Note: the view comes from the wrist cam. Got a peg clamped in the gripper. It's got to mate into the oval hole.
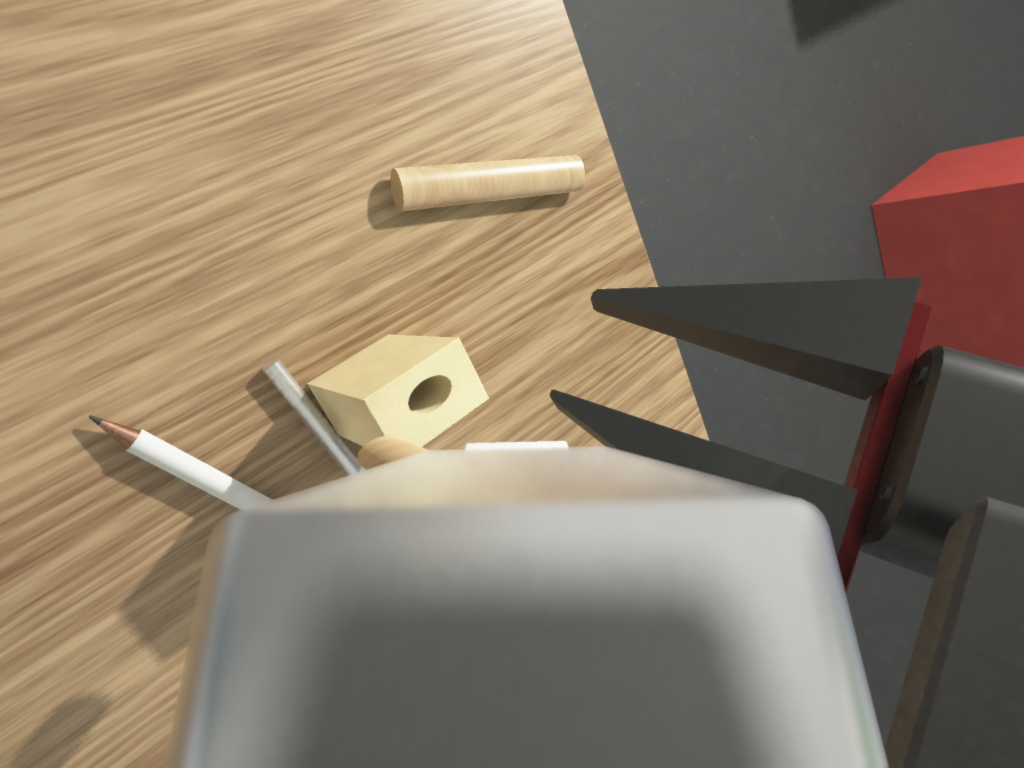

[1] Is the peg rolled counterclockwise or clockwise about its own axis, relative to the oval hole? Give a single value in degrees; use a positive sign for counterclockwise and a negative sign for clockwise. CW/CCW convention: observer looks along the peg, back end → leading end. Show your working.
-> Across its leading end, its midline runs from (383, 436) to (386, 470)
Matched to the oval hole, that would run from (376, 439) to (393, 467)
So it's rolled about 24° clockwise
=> -24
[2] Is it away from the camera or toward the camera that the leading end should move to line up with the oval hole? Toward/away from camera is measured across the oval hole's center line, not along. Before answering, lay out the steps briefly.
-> Leading end at (384, 453), oval hole at (430, 394)
Gap along the axis ≈ 11.8 mm
Pushed straight in, it lands at (370, 446)
Its miss has a component of 39.8 px toward the camera
Scale that way ≈ 2.83 px/mm
Offset = 39.8 / 2.83 = 14.1 mm
=> away
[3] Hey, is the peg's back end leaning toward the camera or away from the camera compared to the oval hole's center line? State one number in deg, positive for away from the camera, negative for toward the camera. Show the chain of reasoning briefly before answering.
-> Leading end at (384, 453)
10 mm back along its center line: (397, 460)
If it were straight, that would be at (398, 459)
The difference has a component of 0.6 px toward the camera
At about 3.17 px/mm, that's 0.6 / 3.17 = 0.2 mm
Its back end leans asin(0.2 / 10) = 1° that way, so its leading end points away from the camera
=> -1
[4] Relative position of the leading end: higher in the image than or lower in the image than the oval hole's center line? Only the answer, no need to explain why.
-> lower
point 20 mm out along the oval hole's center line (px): (459, 400)
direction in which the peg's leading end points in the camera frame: [-0.53, -0.11, 0.84]
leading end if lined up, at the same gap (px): (447, 398)
